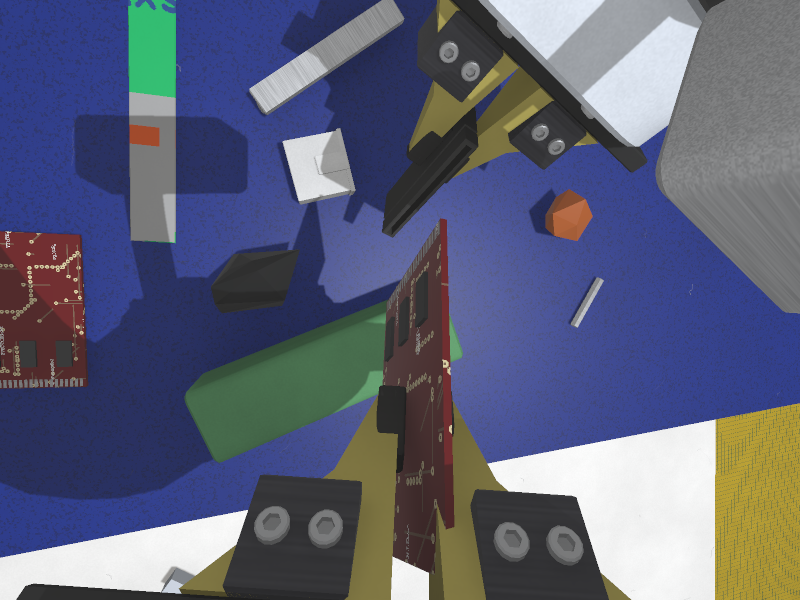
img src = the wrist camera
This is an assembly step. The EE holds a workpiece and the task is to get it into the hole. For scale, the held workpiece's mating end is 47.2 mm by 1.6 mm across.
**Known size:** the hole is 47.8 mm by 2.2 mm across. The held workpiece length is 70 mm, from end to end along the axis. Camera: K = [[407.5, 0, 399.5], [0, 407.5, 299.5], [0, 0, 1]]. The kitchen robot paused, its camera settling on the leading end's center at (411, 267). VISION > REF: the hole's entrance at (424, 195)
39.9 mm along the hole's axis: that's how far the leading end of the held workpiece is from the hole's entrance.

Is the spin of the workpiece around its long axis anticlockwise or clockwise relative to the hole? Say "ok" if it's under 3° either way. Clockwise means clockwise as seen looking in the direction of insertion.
anticlockwise

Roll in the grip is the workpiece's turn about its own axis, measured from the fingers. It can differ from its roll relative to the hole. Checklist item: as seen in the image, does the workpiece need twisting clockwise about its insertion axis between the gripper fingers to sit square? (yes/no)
No

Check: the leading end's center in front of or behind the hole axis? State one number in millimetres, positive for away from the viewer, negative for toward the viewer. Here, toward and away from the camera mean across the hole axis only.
-8.2

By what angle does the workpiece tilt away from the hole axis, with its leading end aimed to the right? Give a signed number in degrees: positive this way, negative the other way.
-2

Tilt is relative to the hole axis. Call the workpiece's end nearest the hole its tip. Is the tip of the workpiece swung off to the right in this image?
No.

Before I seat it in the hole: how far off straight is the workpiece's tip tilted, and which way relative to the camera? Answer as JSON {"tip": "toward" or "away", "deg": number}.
{"tip": "toward", "deg": 8}

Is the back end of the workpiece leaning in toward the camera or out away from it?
away

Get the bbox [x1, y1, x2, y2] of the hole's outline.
[386, 144, 471, 235]

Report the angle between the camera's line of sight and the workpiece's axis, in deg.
59°

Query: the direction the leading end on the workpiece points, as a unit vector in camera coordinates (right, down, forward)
[0.03, -0.89, 0.45]

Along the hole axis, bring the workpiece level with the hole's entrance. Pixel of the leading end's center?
(417, 176)

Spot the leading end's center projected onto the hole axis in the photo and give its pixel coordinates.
(420, 285)

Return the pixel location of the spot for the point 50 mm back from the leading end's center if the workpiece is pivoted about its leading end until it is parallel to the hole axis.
(400, 450)
